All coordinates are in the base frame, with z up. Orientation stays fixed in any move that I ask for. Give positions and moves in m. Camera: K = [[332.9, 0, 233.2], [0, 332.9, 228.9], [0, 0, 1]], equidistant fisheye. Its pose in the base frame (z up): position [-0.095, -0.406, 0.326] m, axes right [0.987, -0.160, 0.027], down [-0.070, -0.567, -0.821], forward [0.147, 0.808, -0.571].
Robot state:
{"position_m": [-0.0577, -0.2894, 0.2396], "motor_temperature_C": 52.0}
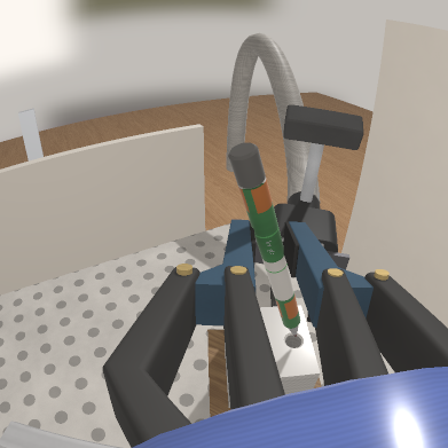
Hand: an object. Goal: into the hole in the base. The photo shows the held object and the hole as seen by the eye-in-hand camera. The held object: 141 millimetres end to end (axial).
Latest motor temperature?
52.0 C
